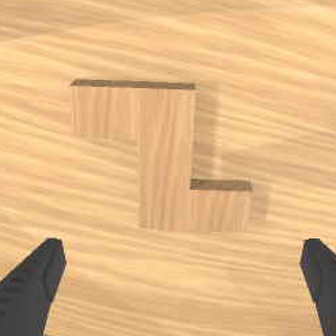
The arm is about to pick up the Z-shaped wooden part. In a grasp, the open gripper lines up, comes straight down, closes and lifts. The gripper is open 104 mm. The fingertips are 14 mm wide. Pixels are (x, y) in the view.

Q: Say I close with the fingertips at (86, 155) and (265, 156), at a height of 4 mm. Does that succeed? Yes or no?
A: Yes
